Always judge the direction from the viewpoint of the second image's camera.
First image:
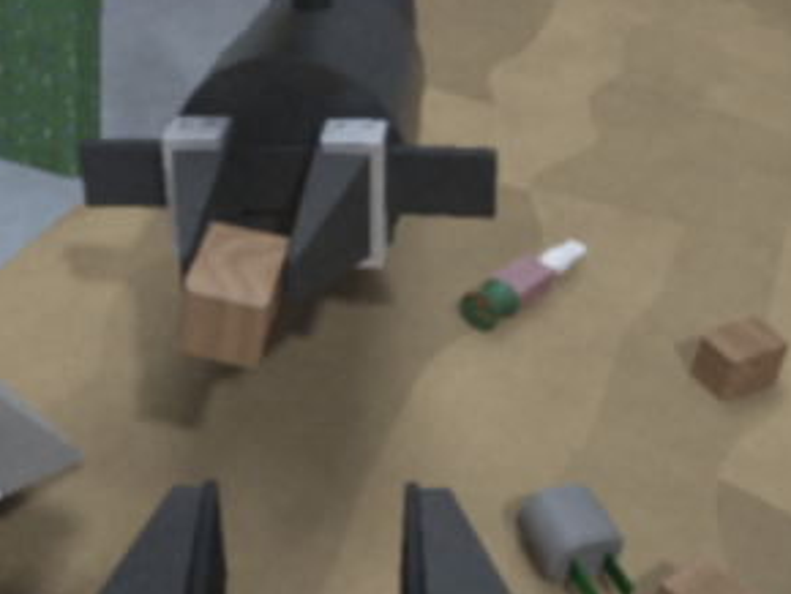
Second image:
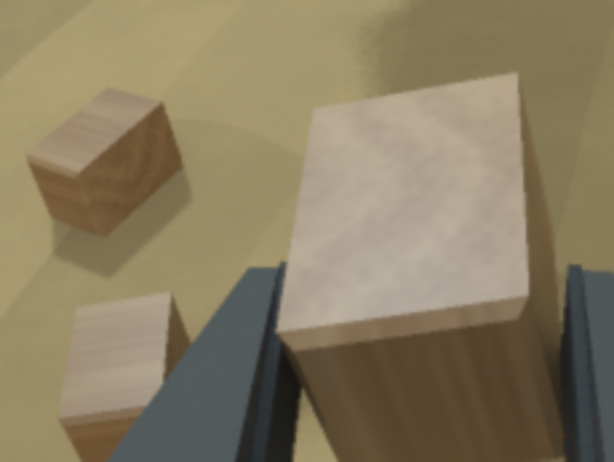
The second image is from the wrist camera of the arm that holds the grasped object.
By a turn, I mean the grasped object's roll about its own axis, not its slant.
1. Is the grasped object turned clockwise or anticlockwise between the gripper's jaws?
Anticlockwise

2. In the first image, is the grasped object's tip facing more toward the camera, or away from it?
Toward
